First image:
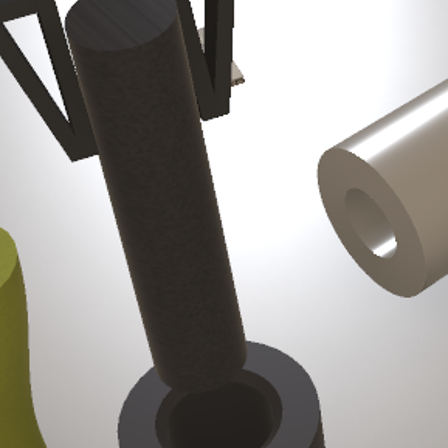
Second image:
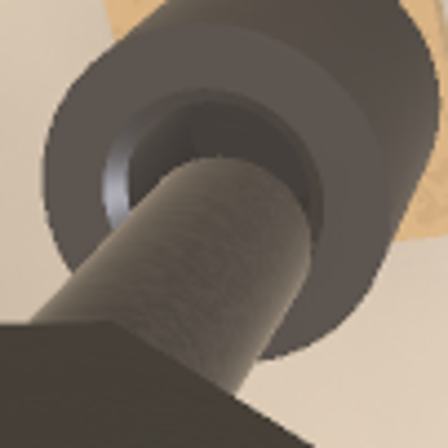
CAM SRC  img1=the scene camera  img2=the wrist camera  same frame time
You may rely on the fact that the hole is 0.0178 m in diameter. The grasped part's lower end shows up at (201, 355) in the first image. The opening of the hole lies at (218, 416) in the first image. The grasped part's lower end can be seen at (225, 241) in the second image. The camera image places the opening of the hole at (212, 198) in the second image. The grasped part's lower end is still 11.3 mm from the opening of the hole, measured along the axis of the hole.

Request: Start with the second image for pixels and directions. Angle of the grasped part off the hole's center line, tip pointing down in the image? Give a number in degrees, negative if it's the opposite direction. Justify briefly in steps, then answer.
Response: Tip at (225, 241)
20 mm back along its center line: (162, 324)
If it were straight, that would be at (161, 330)
The difference has a component of 6.1 px up in the image
At about 11.76 px/mm, that's 6.1 / 11.76 = 0.5 mm
Its tail end leans asin(0.5 / 20) = 1° that way, so its tip points down in the image
Answer: 1
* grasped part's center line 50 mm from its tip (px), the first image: (147, 128)
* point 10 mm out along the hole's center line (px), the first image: (211, 377)
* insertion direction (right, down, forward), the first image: [0.04, 0.78, 0.63]
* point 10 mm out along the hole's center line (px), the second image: (184, 235)
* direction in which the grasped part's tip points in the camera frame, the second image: [0.45, -0.39, 0.80]
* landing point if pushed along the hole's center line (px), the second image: (254, 200)
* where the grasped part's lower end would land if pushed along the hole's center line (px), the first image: (209, 400)
